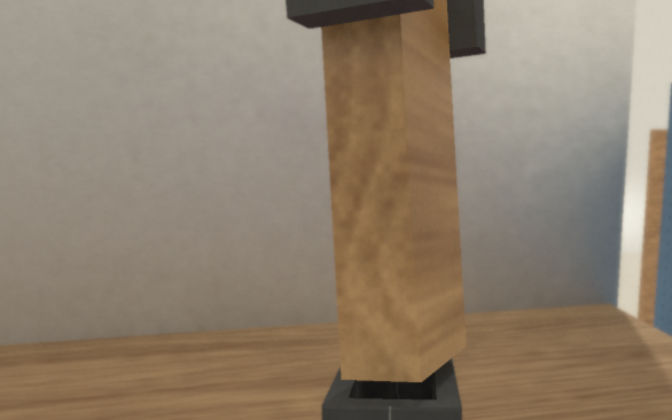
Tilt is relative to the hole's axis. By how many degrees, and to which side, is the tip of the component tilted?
4.1° to the right

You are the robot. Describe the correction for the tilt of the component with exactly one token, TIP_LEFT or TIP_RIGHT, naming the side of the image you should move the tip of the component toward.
TIP_LEFT

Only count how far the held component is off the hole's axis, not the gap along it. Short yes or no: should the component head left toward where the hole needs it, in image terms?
Yes

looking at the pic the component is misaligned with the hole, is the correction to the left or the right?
to the left

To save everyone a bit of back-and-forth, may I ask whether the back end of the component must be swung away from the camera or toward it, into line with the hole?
Toward

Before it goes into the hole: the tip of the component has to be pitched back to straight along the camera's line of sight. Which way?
Away from the lens
